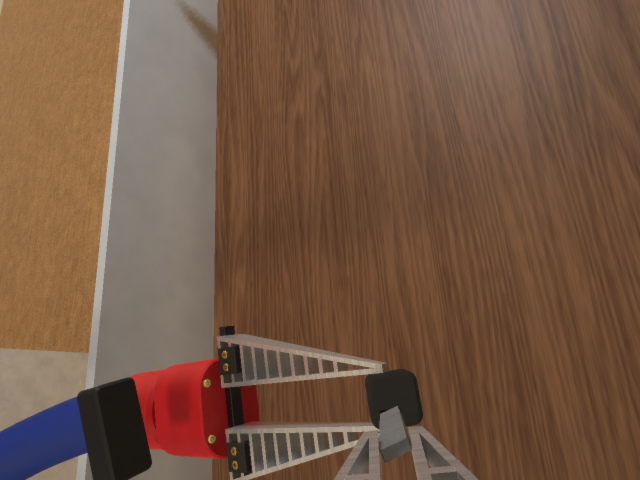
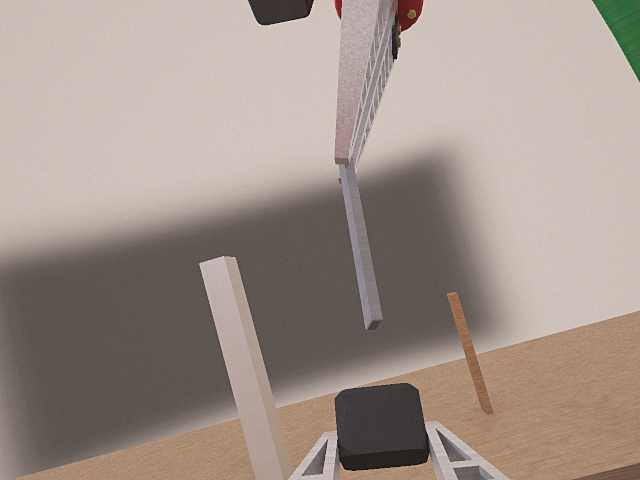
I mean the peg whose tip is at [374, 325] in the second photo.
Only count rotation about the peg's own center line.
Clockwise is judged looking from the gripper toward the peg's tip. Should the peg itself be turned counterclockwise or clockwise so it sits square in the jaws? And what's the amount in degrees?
18° clockwise
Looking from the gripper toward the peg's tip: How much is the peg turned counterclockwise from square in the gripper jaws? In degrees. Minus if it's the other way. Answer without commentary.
18
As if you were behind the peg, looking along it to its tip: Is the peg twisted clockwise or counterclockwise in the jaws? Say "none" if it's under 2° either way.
Counterclockwise
